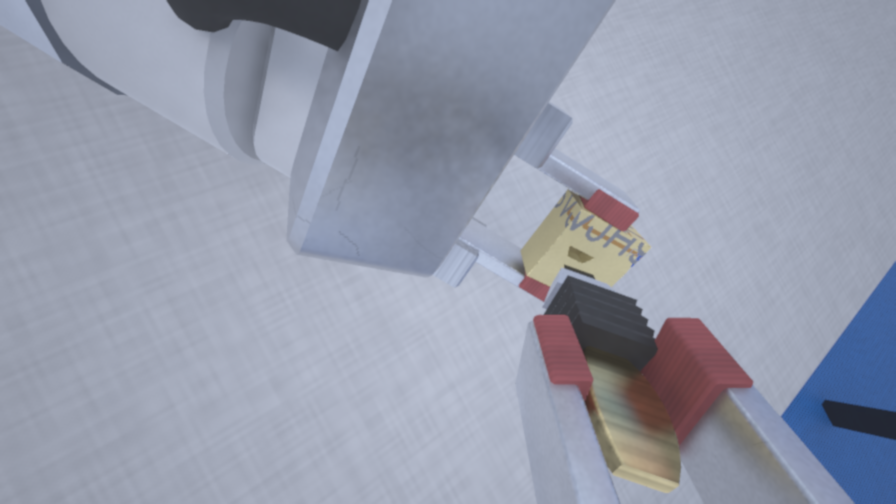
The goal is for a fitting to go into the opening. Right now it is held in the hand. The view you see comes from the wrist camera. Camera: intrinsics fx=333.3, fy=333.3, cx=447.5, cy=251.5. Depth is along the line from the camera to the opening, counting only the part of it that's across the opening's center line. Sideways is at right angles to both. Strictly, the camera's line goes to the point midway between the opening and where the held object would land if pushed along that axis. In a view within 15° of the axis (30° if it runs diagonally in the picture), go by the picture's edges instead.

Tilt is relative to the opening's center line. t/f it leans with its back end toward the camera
true
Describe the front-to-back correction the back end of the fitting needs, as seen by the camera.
Leaning away from the camera
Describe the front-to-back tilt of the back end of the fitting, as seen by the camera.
Leaning toward the camera
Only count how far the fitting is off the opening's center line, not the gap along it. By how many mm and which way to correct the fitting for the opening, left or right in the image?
3.0 mm right
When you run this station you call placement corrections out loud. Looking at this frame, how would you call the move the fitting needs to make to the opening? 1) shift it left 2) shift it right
2
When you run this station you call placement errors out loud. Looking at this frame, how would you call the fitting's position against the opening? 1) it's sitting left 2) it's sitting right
1
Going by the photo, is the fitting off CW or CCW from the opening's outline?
It's off 10° CCW.
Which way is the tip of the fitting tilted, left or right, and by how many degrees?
Right, 4 degrees
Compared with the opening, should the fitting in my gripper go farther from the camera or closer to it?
It should go farther from the camera.
